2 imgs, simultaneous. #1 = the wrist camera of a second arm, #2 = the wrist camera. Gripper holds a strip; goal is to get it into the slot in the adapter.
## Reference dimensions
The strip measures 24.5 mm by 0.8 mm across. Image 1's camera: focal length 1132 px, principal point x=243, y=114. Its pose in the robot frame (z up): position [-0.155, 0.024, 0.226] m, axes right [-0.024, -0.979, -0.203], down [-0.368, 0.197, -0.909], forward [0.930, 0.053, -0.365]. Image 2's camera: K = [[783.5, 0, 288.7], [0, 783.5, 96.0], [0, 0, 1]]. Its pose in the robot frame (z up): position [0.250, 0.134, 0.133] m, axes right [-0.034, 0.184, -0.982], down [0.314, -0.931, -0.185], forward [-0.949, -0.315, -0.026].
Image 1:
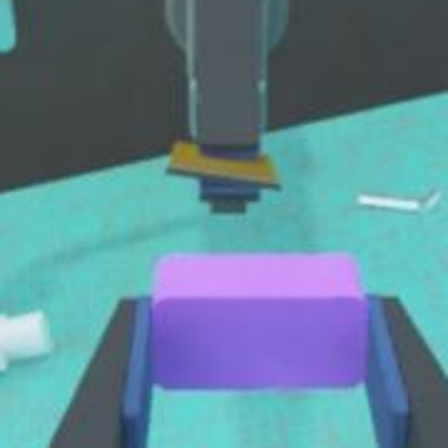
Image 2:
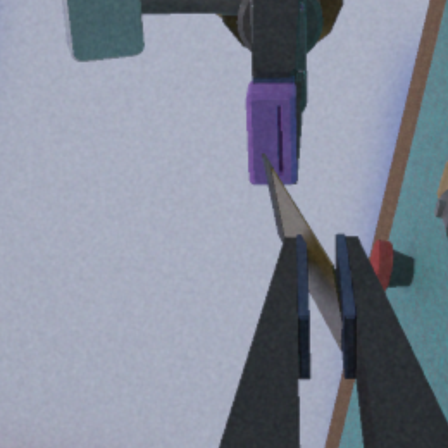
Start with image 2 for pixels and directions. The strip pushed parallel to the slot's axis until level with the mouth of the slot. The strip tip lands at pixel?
x=274, y=126
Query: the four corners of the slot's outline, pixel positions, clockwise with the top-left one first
x=277, y=106, x=281, y=106, x=283, y=176, x=279, y=176
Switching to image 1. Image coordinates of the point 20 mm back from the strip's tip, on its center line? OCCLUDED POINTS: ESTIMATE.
x=223, y=168
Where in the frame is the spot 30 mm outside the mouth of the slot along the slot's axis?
x=252, y=231
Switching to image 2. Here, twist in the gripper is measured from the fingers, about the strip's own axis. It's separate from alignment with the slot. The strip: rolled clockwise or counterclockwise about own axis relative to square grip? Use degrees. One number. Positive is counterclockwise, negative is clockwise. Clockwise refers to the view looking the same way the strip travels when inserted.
9
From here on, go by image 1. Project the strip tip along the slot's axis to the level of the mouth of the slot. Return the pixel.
x=223, y=300
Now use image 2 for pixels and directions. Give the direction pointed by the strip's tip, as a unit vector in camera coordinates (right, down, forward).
[-0.26, -0.30, 0.92]
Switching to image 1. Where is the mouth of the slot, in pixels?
x=256, y=309
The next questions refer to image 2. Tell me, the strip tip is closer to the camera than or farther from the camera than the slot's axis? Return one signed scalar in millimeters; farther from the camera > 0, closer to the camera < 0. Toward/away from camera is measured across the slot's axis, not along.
-5.4
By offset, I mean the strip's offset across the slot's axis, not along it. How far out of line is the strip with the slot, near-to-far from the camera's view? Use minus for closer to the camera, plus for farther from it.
-5.4 mm
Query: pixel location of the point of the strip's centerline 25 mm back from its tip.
x=296, y=238
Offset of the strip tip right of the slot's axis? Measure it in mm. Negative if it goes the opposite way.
-2.0
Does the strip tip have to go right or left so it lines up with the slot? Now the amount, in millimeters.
2.0 mm right
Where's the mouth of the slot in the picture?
x=280, y=141
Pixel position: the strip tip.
x=271, y=194
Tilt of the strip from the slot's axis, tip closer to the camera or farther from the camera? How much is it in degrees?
1° farther
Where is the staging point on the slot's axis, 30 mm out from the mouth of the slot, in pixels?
x=279, y=180
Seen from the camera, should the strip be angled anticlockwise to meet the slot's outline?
No
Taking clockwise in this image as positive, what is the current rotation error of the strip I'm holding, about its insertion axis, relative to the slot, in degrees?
-9°
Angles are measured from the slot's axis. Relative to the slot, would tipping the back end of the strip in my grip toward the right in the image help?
No
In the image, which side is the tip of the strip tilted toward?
Left
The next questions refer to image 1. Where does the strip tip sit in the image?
x=223, y=181
